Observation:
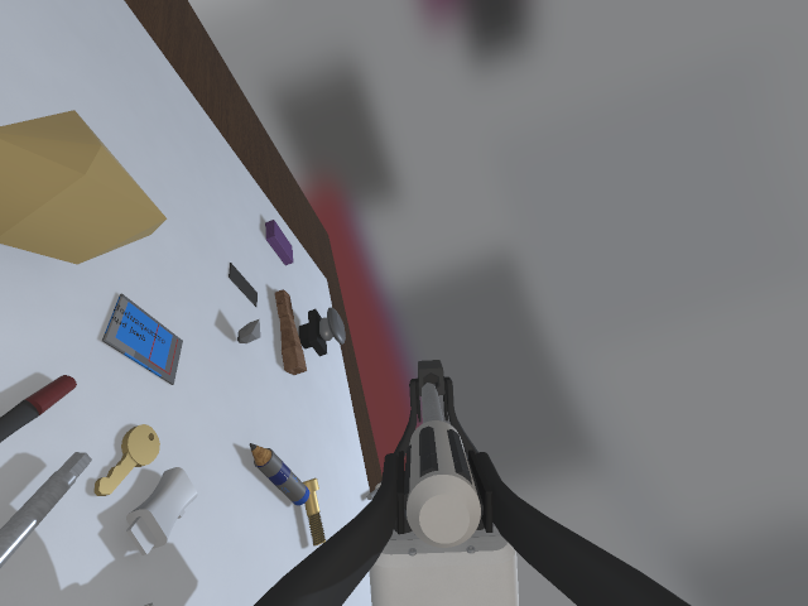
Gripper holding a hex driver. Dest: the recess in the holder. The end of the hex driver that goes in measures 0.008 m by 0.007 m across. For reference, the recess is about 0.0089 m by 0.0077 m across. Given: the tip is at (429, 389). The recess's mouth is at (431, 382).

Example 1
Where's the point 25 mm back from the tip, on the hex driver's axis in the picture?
(430, 403)

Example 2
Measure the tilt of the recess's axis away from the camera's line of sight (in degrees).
14

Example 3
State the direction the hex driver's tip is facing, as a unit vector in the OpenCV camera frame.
[0.04, -0.03, 1.00]

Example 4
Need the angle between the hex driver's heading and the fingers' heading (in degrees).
2

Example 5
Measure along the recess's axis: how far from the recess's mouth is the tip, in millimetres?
Hard to tell when looking along the axis: about 3 to 25 mm. A look from the side would help.

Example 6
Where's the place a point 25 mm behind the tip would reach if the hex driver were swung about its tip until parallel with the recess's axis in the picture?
(430, 403)

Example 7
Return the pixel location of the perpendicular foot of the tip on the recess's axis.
(432, 389)

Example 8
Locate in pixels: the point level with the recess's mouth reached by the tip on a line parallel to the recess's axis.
(428, 382)

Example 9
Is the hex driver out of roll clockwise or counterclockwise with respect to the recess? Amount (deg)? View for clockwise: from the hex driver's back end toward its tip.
12 degrees counterclockwise

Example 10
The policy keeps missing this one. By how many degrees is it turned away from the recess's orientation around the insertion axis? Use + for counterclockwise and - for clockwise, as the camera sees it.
12°

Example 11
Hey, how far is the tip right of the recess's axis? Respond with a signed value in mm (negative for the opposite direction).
-1.6
